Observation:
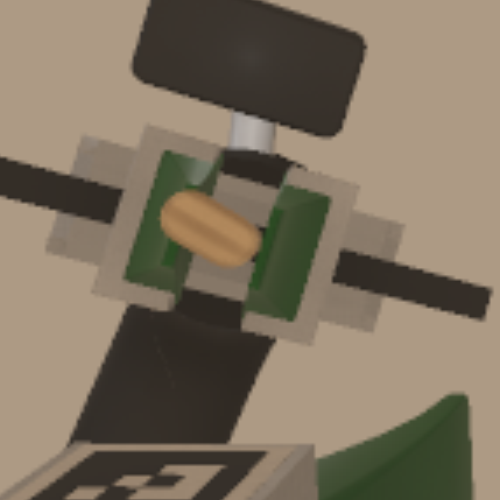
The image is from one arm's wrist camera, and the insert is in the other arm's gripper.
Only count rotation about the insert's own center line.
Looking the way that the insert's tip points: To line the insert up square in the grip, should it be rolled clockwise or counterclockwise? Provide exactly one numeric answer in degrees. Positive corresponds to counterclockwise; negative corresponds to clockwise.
-16.6
